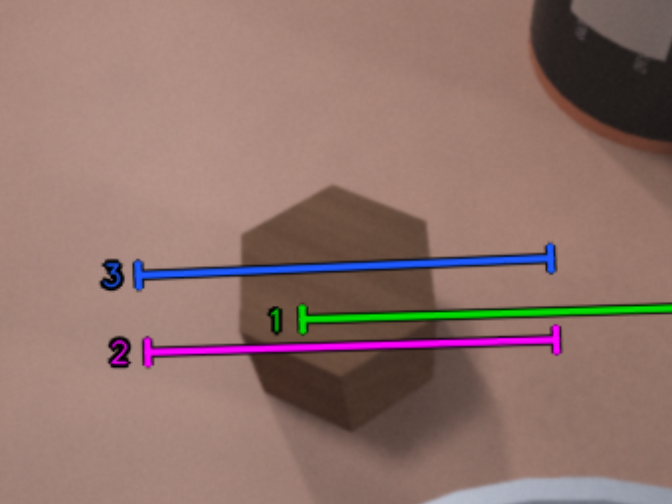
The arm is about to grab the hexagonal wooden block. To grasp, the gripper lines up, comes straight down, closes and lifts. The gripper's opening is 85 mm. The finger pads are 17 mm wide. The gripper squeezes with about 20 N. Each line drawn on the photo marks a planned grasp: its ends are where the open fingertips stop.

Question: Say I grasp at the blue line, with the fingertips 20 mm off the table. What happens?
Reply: It's held firmly, and lifts cleanly.
